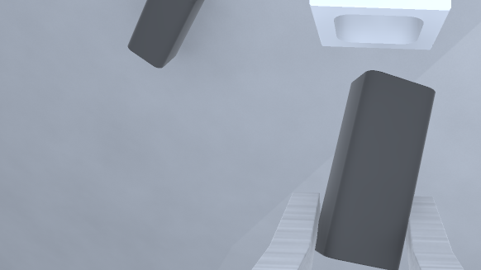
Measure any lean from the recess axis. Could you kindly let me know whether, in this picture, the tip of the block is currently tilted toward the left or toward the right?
The tip is tilted toward the right.
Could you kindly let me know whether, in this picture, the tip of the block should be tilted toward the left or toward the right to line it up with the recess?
The tip should be tilted toward the left.
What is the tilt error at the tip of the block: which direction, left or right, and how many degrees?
Right, 10°
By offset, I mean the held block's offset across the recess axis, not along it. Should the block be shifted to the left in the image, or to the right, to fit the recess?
It should be shifted to the left.
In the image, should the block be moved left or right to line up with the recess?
Left
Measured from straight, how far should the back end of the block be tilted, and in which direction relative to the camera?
5°, away from the camera
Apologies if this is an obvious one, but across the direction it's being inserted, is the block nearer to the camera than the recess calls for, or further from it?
further
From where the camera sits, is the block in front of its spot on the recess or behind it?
behind
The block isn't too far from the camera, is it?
Yes, it is.
